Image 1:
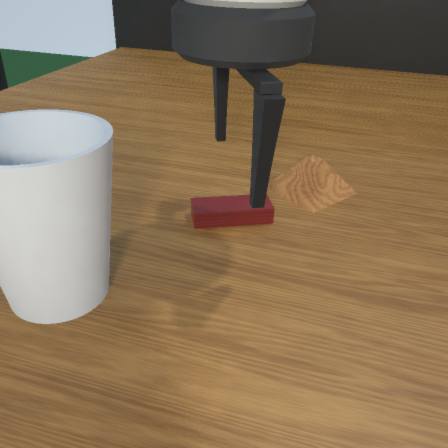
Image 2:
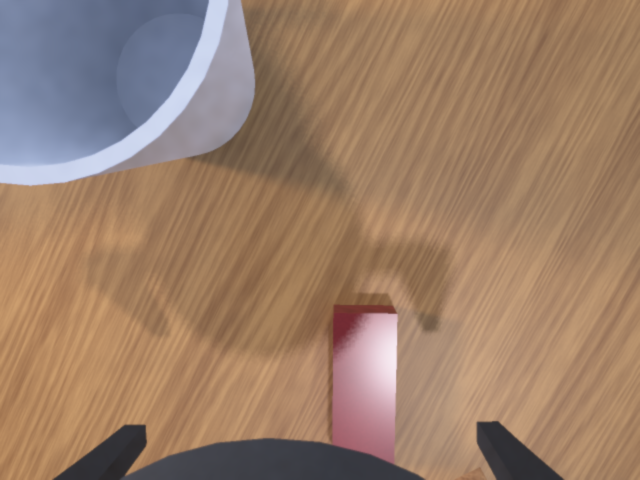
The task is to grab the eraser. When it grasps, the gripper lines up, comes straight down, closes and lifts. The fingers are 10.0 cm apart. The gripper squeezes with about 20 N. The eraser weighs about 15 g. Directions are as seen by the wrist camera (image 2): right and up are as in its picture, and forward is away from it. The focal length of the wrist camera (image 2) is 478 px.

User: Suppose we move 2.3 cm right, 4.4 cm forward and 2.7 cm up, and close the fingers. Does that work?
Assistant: Yes

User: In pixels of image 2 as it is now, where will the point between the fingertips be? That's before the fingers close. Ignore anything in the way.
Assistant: (368, 319)

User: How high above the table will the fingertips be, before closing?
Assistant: 0.2 cm

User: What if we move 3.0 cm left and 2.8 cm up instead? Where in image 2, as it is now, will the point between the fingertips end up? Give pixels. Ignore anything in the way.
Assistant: (210, 339)

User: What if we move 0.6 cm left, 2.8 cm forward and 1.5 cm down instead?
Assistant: (295, 441)

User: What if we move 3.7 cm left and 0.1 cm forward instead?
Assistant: (189, 430)

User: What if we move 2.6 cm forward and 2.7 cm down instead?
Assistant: (310, 479)

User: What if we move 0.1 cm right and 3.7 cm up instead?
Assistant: (312, 311)

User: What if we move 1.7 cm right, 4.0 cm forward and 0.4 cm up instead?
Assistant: (354, 381)

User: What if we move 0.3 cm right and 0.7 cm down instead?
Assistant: (317, 455)
